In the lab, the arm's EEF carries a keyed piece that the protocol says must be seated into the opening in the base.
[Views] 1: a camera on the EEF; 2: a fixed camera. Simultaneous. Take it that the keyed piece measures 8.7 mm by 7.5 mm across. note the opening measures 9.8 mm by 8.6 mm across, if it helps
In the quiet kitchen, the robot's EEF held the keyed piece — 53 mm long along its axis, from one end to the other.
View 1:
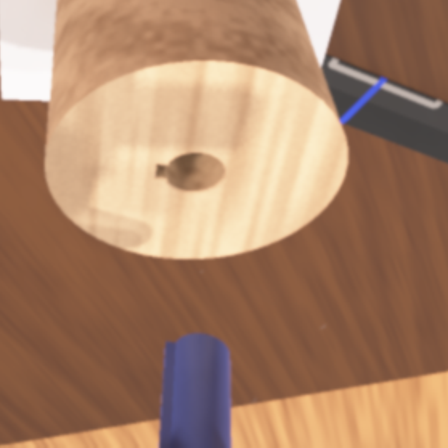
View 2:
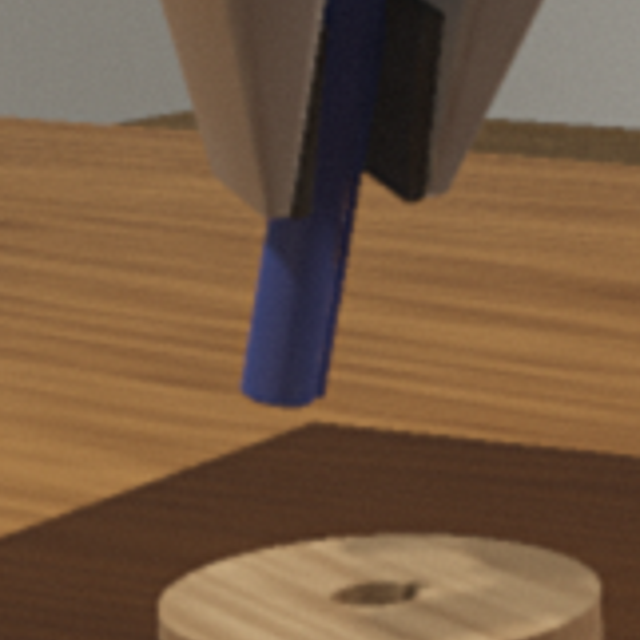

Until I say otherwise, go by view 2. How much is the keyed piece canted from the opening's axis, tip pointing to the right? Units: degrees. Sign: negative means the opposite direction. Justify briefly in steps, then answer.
Tip at [276, 397]
30 mm back along its center line: [324, 106]
If it were straight, that would be at [260, 99]
The difference has a component of 64.3 px to the right
At about 10.3 px/mm, that's 64.3 / 10.3 = 6.2 mm
Its rear end leans asin(6.2 / 30) = 12° that way, so its tip points to the left
Answer: -12
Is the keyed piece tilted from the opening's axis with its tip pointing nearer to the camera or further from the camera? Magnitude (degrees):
4° further
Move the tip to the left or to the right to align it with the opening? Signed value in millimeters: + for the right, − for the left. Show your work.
Tip at [276, 397], opening at [374, 593]
Gap along the axis ≈ 16.9 mm
Pushed straight in, it lands at [285, 559]
Its miss has a component of 86.7 px to the left
Scale that way ≈ 10.15 px/mm
Offset = 86.7 / 10.15 = 8.5 mm
Answer: 8.5
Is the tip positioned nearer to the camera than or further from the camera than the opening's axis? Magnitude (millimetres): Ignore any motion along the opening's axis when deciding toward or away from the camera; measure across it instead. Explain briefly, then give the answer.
View 2: tip at [276, 397], opening at [374, 593]
View 1: tip at [201, 350], opening at [194, 173]
Let g be the gap along the axis, d the offset away from view 2's camera, and s the offset to the right in view 2
s ≈ -8.5 mm
In view 2 it looks 20.0 mm out along the axis: 0.96 g + 0.28 d = 20.0
In view 1 it looks -2.2 mm across the axis (right is positive): -0.64 d - 0.77 s = -2.2
Solving: g = 16.8 mm, d = 13.7 mm
Answer: 13.7 mm further
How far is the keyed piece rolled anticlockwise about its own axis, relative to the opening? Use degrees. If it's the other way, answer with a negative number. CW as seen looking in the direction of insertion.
0
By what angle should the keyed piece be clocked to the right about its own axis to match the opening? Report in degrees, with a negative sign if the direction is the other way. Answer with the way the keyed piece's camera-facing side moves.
0
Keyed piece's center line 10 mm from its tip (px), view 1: [200, 421]
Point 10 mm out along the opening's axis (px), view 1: [202, 235]
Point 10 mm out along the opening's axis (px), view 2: [369, 493]
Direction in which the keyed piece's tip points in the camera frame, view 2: [-0.16, 0.95, 0.28]
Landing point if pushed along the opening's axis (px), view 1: [189, 241]
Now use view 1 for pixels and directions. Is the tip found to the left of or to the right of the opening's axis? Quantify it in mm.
2.0 mm left
